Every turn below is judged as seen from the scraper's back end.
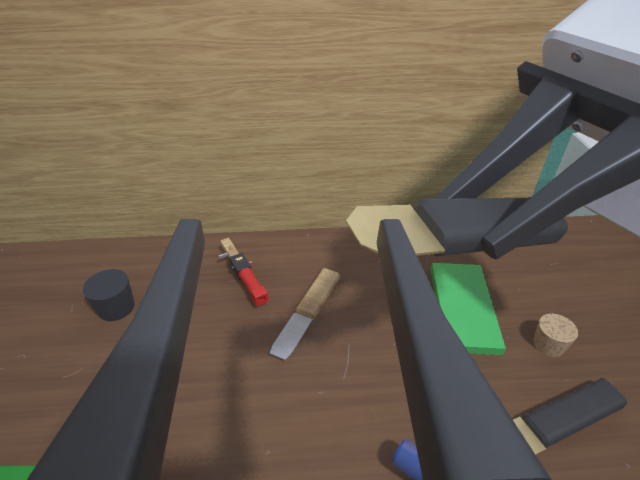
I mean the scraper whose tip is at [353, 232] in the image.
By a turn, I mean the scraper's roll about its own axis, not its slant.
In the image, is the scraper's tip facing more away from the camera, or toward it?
Toward
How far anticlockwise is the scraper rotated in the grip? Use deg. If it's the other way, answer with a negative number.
11.1
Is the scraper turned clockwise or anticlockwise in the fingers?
Anticlockwise
